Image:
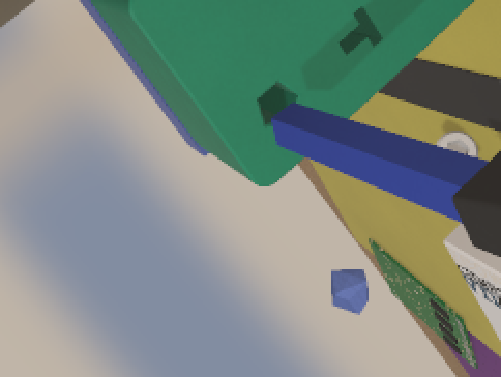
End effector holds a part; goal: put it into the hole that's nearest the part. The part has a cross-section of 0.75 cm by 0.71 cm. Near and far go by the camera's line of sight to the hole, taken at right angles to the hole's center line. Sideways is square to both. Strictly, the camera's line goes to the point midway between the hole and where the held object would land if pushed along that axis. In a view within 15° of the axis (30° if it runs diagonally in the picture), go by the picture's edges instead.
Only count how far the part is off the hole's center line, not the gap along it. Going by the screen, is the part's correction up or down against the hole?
The correction is up on the screen.

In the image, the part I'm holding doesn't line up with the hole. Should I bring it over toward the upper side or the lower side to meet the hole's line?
upper

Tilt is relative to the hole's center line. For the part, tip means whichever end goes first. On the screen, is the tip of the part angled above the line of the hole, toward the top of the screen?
No

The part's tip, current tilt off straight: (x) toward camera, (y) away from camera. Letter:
y

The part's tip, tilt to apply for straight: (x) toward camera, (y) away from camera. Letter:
x

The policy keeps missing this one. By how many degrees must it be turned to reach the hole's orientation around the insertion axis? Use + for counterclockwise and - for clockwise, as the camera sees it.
5°

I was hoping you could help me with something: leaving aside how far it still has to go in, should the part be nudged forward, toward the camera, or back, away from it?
back
